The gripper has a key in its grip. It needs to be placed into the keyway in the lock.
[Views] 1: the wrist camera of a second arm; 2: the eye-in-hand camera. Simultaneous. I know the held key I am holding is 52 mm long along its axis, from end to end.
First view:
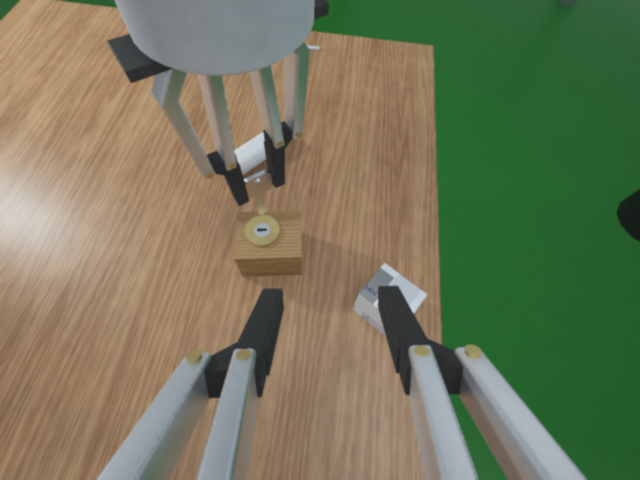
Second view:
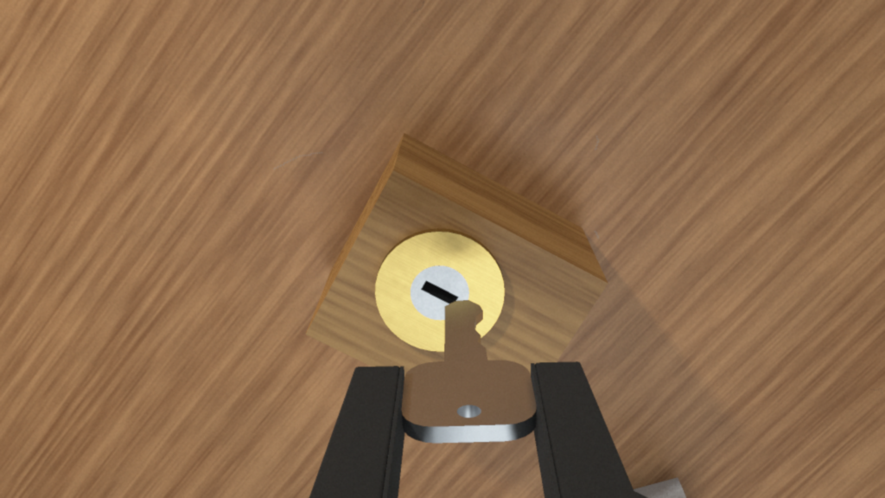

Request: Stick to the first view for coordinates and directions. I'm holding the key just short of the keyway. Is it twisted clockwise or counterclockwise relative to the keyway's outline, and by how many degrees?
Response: Counterclockwise, 30 degrees.
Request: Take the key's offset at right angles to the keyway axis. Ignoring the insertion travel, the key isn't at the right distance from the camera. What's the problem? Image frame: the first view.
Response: It's too far from the camera.
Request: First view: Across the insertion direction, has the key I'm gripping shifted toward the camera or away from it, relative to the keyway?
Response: It has shifted away from the camera.
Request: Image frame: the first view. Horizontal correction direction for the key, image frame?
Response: left
